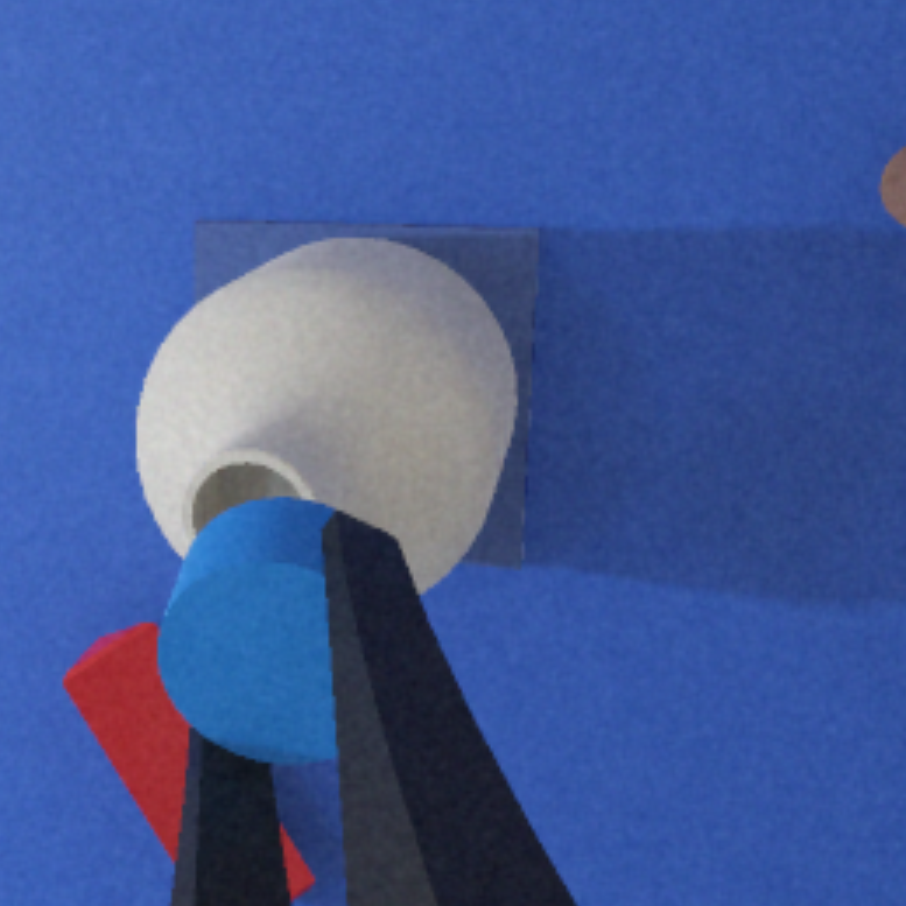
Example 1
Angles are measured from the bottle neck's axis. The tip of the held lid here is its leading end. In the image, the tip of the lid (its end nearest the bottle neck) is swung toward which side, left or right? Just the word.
left
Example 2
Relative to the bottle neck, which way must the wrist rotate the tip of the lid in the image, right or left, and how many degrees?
Right, 6 degrees
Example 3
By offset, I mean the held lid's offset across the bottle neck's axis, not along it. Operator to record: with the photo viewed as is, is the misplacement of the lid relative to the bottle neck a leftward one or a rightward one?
Rightward
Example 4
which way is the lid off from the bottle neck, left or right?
right
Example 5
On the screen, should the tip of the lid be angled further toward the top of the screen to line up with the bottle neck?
No
